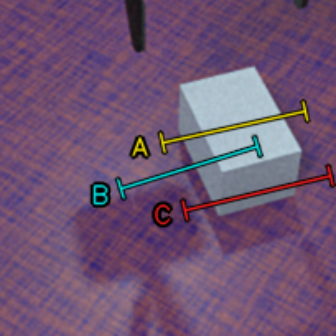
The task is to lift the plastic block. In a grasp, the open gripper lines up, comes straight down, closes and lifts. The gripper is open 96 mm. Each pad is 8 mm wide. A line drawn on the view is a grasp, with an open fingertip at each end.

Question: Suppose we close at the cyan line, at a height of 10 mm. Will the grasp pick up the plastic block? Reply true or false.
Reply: false
